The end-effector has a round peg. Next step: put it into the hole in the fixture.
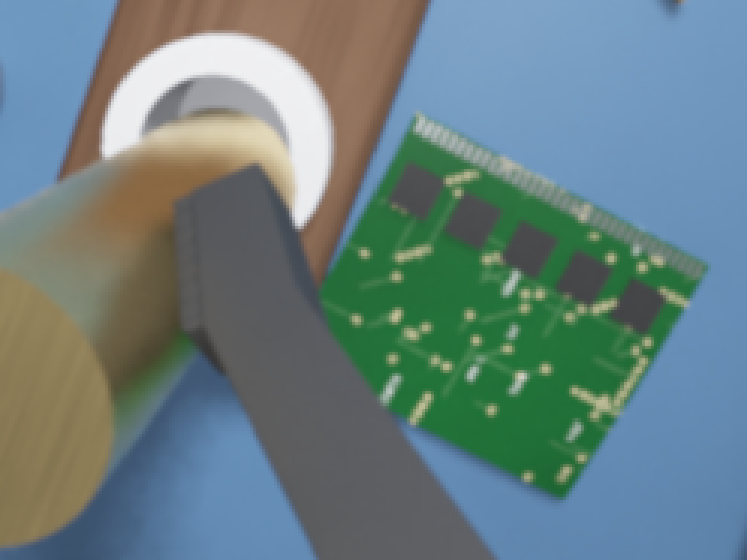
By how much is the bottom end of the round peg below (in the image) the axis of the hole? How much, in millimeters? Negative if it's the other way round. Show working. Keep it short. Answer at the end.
Leading end at (218, 187), hole at (213, 152)
Gap along the axis ≈ 9.9 mm
Pushed straight in, it lands at (229, 177)
Its miss has a component of 24.7 px toward the bottom of the picture
Scale that way ≈ 5.32 px/mm
Offset = 24.7 / 5.32 = 4.6 mm
Final answer: 4.6

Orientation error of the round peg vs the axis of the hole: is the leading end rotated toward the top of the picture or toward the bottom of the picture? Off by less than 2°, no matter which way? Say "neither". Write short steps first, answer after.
Leading end at (218, 187)
50 mm back along its center line: (145, 251)
If it were straight, that would be at (145, 251)
The difference has a component of 0.0 px toward the top of the picture
At about 7.0 px/mm, that's 0.0 / 7.0 = 0.0 mm
Its rear end leans asin(0.0 / 50) = 0° that way
Final answer: neither
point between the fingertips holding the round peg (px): (87, 267)
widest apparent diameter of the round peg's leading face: 159 px
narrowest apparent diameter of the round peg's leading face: 153 px
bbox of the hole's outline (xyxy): [137, 73, 291, 229]
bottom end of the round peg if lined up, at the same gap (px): (201, 160)
